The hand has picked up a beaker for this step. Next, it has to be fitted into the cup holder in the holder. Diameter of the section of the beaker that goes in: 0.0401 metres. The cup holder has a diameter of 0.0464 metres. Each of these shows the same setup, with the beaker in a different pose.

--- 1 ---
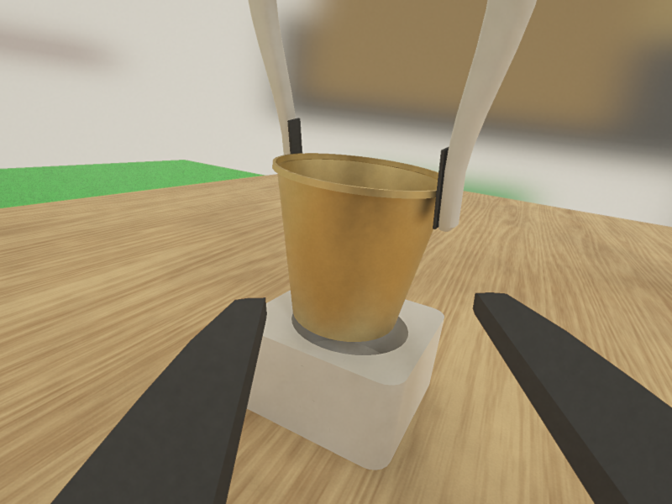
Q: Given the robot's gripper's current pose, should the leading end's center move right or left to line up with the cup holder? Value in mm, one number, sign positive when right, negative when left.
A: 3
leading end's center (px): (344, 311)
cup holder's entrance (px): (350, 322)
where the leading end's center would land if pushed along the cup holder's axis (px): (342, 323)

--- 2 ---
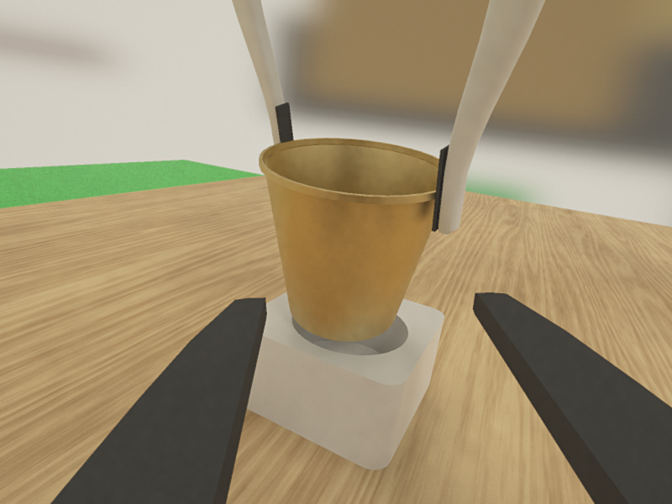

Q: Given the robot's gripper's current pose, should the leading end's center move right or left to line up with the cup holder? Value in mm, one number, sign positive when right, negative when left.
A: 4
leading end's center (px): (342, 305)
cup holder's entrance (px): (350, 322)
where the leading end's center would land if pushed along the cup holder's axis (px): (339, 327)

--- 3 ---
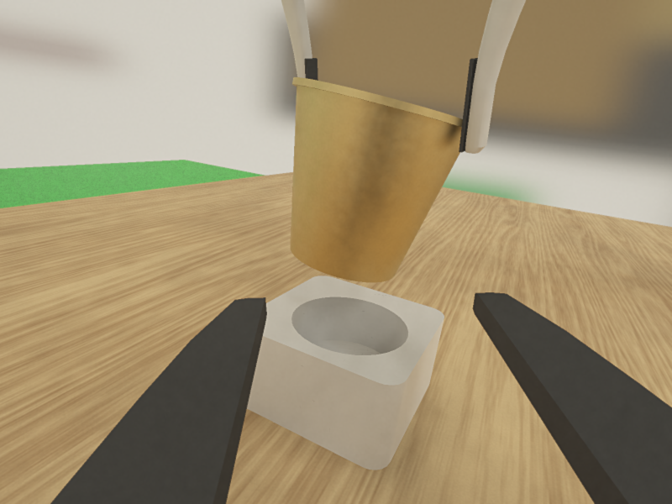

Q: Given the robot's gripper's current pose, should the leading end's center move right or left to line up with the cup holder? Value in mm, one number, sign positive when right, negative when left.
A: 6
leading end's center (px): (343, 257)
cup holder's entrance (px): (350, 322)
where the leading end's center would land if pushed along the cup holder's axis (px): (334, 322)

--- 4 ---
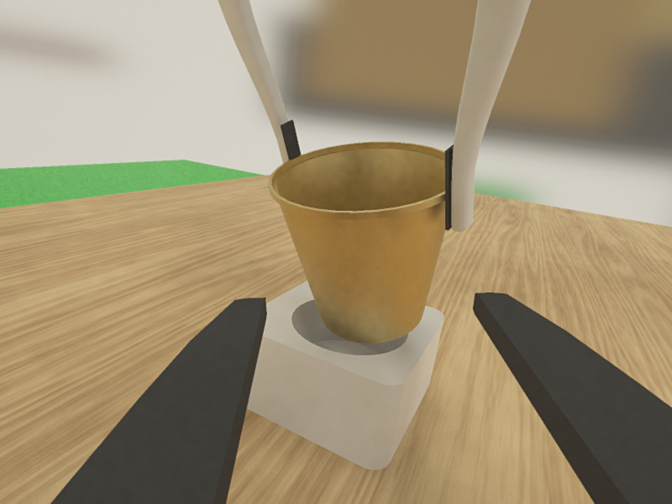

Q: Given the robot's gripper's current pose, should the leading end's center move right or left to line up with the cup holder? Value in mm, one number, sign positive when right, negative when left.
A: -7
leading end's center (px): (371, 306)
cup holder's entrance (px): (350, 322)
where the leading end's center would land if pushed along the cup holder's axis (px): (368, 325)

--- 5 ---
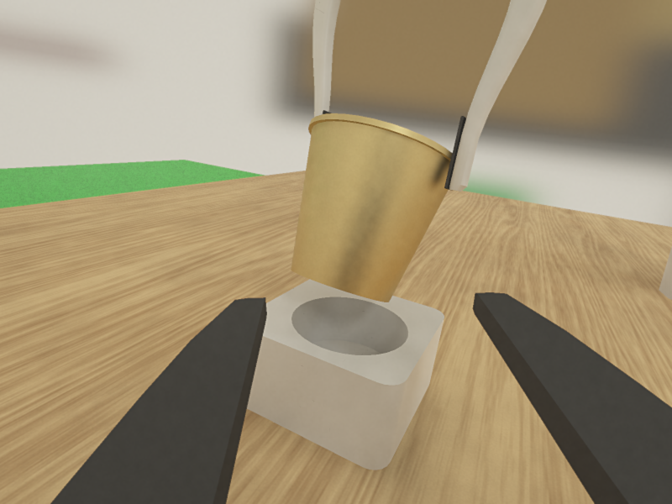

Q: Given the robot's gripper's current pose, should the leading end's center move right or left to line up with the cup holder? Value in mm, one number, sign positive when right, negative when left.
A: 6
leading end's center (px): (339, 285)
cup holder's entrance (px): (350, 322)
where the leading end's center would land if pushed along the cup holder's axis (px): (335, 318)

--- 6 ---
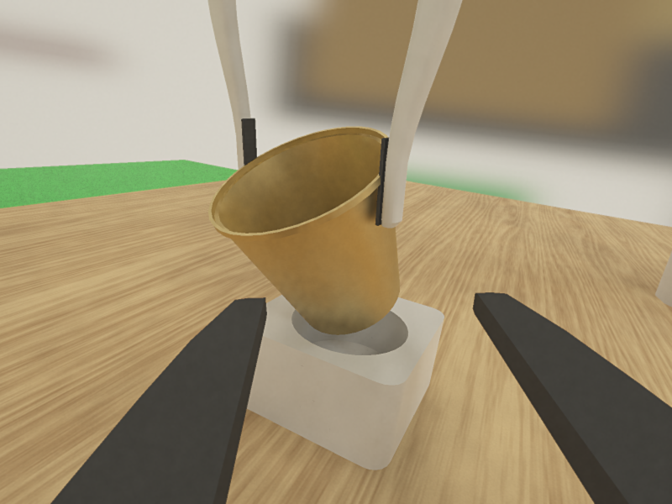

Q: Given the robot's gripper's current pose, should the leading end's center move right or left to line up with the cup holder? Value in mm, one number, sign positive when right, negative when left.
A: 2
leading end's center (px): (350, 294)
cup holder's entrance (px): (350, 322)
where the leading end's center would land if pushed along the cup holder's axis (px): (346, 318)

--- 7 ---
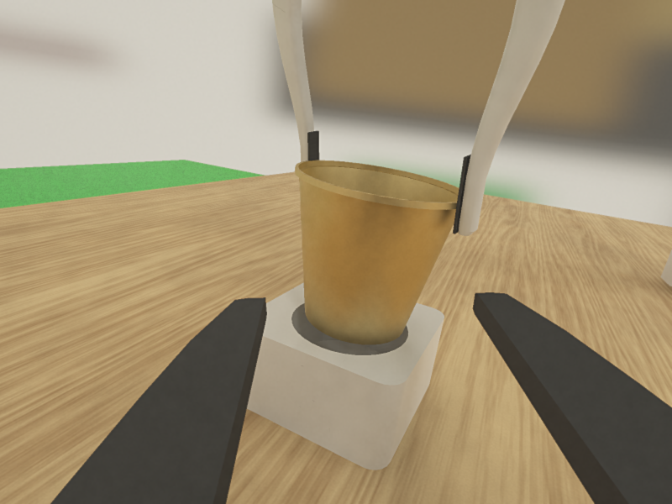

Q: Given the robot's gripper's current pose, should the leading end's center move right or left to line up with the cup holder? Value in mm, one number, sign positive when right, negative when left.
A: -1
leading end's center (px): (354, 315)
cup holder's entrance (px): (350, 322)
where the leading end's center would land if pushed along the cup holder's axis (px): (353, 320)

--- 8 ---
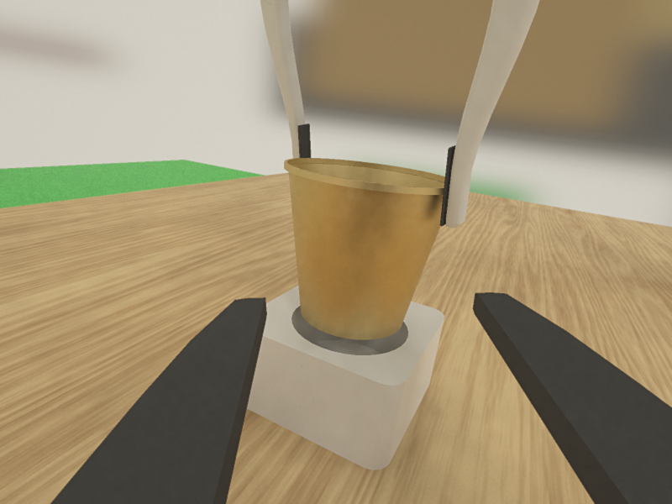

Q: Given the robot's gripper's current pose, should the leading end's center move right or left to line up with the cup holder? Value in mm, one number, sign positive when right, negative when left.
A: 0
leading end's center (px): (351, 312)
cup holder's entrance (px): (350, 322)
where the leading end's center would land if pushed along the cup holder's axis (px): (350, 322)
